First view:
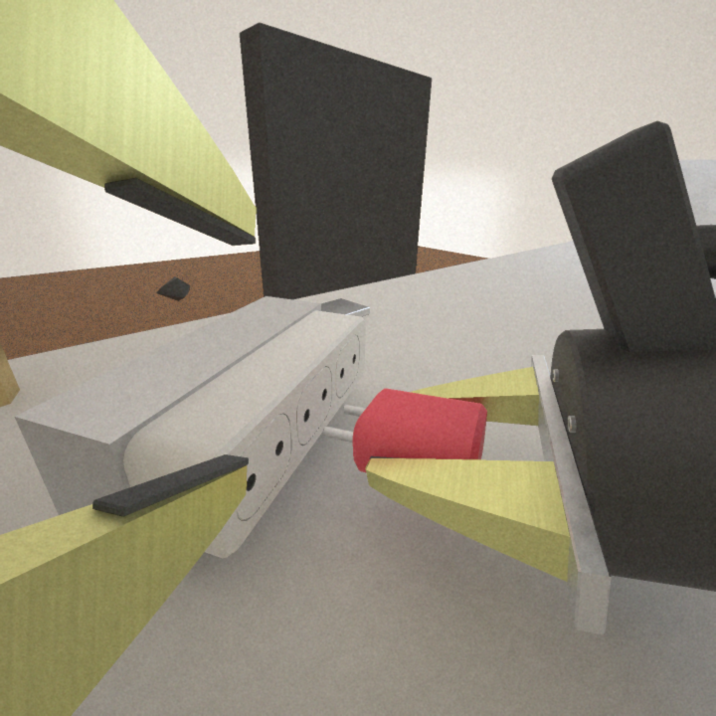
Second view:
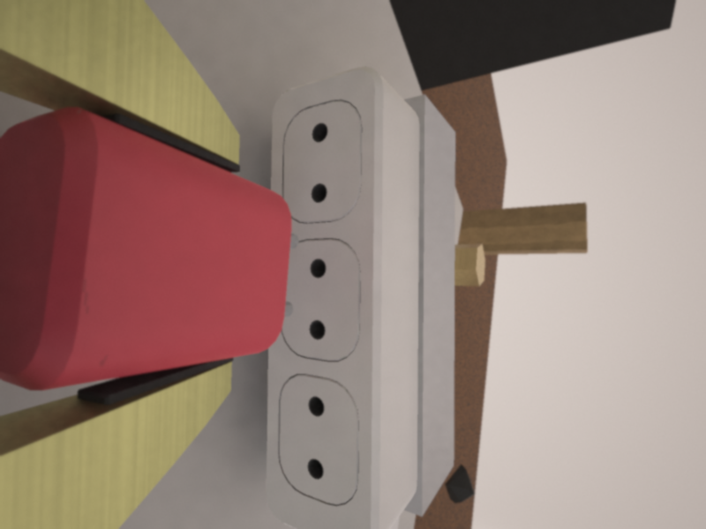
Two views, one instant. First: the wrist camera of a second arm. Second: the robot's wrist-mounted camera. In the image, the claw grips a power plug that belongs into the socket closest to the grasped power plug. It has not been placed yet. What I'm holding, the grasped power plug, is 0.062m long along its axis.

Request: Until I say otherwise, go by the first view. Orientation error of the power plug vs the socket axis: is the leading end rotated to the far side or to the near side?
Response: far side
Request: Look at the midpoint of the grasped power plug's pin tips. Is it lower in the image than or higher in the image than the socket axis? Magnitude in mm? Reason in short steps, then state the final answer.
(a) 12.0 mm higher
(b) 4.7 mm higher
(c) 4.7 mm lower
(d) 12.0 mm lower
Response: Leading end at (335, 419), socket at (316, 404)
Gap along the axis ≈ 12.6 mm
Pushed straight in, it lands at (309, 413)
Its miss has a component of 10.5 px toward the bottom of the picture
Scale that way ≈ 2.22 px/mm
Offset = 10.5 / 2.22 = 4.7 mm
Answer: c
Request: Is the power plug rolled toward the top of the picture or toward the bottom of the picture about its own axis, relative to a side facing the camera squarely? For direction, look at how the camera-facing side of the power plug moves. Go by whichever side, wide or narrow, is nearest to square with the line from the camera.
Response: down
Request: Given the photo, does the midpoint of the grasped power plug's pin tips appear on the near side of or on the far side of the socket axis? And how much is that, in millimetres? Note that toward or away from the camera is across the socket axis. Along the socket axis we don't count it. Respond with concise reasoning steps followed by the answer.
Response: The first view: leading end at (335, 419), socket at (316, 404)
The second view: leading end at (290, 275), socket at (317, 299)
Let g be the gap along the axis, d the offset away from the first view's camera, and s the offset downward in the first view
s ≈ 4.7 mm
In the first view it looks 9.6 mm out along the axis: 0.93 g + 0.37 d - 0.01 s = 9.6
In the second view it looks -7.4 mm across the axis (down is positive): 0.73 d - 0.69 s = -7.4
Solving: g = 12.6 mm, d = -5.7 mm
Answer: near side, 5.7 mm
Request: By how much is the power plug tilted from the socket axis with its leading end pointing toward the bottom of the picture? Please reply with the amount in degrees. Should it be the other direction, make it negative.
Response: 1
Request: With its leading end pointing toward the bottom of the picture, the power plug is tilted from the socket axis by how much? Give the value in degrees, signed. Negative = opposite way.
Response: 1
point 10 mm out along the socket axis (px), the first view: (336, 408)
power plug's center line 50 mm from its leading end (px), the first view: (449, 442)
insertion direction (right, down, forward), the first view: [-0.95, -0.16, 0.27]
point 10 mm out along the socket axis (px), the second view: (297, 300)
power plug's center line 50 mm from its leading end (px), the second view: (106, 253)
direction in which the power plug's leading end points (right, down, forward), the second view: [0.44, 0.10, 0.89]
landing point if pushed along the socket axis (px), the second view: (317, 275)
